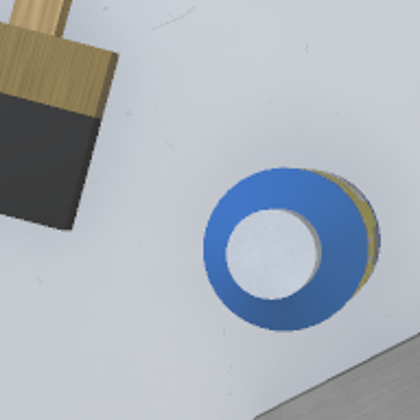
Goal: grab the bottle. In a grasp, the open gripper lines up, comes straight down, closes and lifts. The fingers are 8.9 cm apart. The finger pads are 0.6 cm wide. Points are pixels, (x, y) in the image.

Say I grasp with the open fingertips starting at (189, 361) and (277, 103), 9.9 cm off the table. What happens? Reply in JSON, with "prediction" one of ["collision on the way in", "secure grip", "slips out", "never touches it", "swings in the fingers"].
{"prediction": "slips out"}
